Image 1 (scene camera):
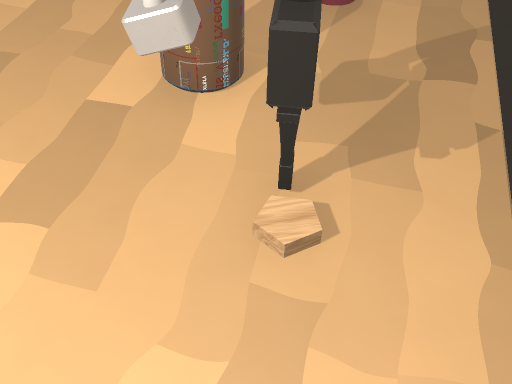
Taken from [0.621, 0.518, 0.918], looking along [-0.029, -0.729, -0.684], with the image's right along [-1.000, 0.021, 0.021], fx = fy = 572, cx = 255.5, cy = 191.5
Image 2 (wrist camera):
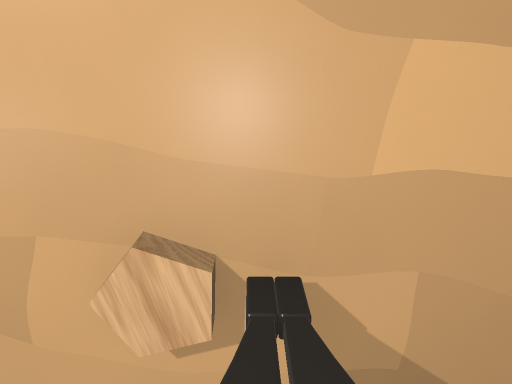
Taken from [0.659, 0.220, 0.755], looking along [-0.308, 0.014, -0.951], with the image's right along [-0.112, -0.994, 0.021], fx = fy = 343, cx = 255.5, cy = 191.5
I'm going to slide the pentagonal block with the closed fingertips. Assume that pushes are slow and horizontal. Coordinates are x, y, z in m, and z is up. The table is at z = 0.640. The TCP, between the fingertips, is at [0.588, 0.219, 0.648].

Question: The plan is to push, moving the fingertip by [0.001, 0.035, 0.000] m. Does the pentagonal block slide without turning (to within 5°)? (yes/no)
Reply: yes

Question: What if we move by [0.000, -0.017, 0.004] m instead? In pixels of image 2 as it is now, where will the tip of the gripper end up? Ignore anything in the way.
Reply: [323, 287]
